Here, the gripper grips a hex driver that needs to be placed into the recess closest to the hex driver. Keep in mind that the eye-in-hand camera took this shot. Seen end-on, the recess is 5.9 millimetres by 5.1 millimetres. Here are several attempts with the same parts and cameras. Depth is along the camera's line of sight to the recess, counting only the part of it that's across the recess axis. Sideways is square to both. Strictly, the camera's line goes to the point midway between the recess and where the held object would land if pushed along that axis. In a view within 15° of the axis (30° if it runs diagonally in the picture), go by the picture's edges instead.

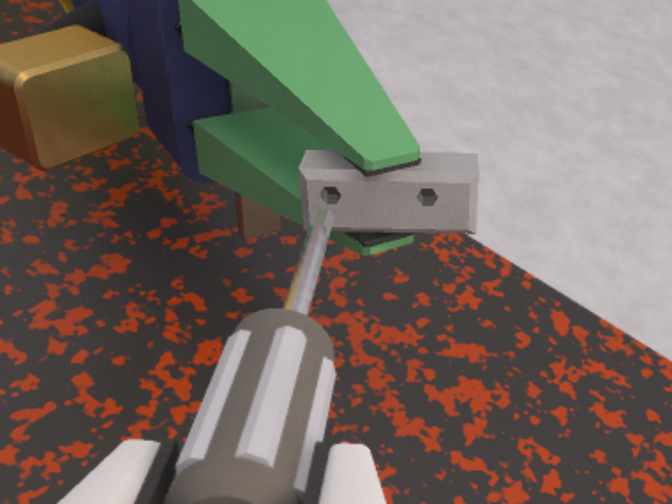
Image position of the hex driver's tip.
(324, 216)
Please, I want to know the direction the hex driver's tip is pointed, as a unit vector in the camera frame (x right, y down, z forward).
[0.00, -0.56, 0.83]

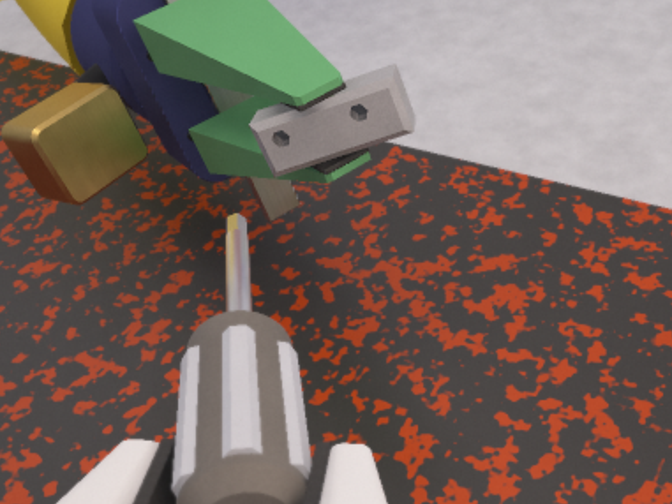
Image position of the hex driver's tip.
(236, 222)
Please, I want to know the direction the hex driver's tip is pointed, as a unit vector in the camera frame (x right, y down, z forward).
[-0.23, -0.54, 0.81]

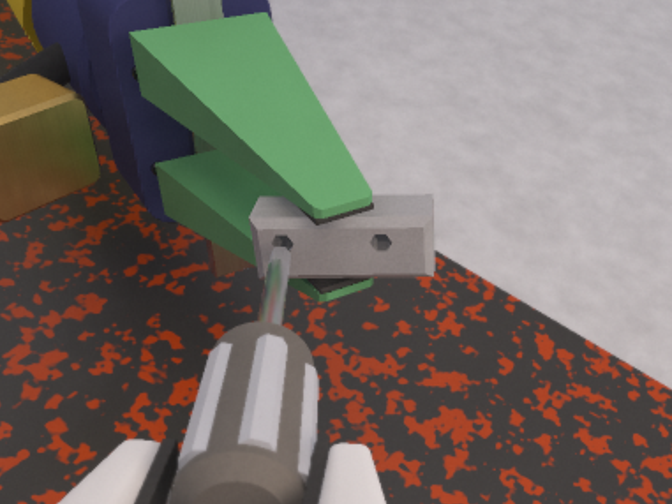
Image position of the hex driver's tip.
(280, 254)
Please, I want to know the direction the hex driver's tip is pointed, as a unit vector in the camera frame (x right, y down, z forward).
[-0.13, -0.46, 0.88]

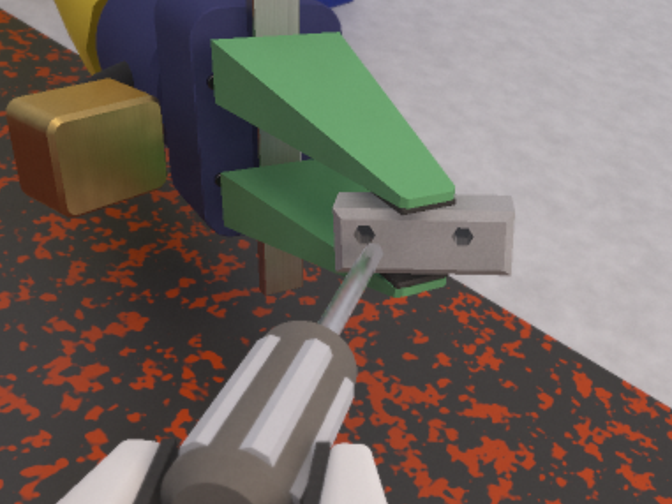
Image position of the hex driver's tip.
(373, 251)
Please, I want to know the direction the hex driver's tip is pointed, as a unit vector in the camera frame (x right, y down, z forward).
[0.13, -0.47, 0.87]
